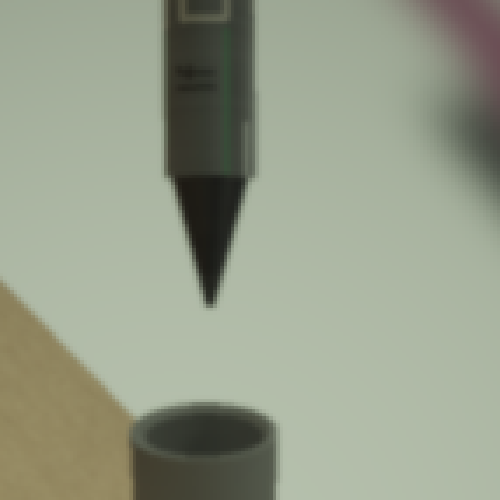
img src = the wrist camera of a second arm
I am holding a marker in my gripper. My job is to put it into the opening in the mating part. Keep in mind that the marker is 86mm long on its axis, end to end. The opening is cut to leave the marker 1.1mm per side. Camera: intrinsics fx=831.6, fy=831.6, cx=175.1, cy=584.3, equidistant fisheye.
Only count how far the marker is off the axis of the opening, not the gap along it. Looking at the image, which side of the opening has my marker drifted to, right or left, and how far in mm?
Right, 1.3 mm
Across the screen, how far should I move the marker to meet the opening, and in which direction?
1.3 mm to the left
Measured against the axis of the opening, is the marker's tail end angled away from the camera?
Yes
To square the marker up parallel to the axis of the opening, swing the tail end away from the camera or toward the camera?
Toward
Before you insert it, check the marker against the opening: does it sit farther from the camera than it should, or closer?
Farther
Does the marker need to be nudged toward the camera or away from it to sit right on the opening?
Toward it
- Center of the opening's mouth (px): [204, 428]
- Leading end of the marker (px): [210, 307]
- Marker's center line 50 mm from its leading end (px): [209, 49]
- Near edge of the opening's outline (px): [204, 453]
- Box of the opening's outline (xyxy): [144, 407, 263, 453]
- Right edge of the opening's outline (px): [263, 428]
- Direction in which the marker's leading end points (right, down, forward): [0.01, 0.91, 0.41]
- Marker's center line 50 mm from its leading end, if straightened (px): [206, 43]
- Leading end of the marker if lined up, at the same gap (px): [203, 354]
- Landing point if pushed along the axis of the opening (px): [210, 369]
